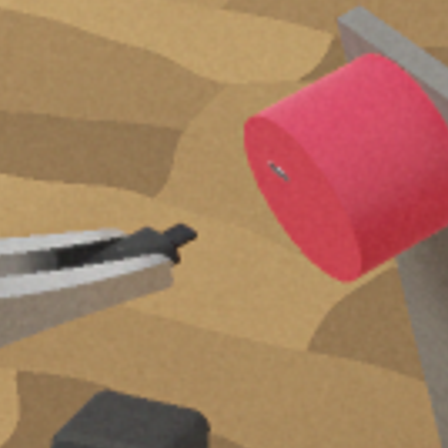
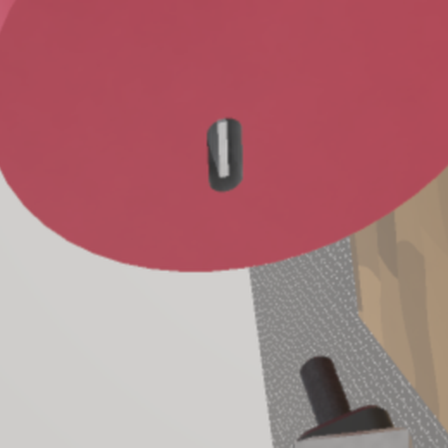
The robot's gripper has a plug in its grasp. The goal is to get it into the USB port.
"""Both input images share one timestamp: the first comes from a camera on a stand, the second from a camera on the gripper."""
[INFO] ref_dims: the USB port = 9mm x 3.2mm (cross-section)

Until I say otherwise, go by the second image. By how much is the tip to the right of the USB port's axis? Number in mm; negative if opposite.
1.0
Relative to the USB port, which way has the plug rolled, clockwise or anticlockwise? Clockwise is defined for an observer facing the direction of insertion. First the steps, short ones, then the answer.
Across its tip, its midline runs from [307, 394] to [339, 380]
Matched to the USB port, that would run from [306, 392] to [339, 382]
So it's rolled about 13° anticlockwise
=> Anticlockwise
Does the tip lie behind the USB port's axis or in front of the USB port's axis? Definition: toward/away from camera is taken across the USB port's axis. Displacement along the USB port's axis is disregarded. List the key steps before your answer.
The second image: tip at [323, 387], USB port at [225, 155]
The first image: tip at [189, 229], USB port at [279, 172]
Let g be the gap along the axis, d the offset away from the second image's camera, and s the offset to the right in the second image
s ≈ 1.0 mm
In the second image it looks 18.4 mm out along the axis: 0.71 g + 0.71 d = 18.4
In the first image it looks 25.5 mm out along the axis: 0.94 g + 0.29 d + 0.16 s = 25.5
Solving: g = 27.4 mm, d = -1.5 mm
=> In front
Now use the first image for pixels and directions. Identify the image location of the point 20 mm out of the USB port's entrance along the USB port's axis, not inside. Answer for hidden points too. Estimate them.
[210, 210]
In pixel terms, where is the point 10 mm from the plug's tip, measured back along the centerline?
[154, 249]
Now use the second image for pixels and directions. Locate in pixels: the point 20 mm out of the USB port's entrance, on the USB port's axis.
[286, 326]
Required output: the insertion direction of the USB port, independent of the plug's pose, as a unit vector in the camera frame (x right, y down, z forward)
[-0.38, -0.57, 0.73]
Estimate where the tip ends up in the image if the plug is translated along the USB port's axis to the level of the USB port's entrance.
[232, 142]
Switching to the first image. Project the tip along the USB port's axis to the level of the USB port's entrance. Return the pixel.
[283, 176]
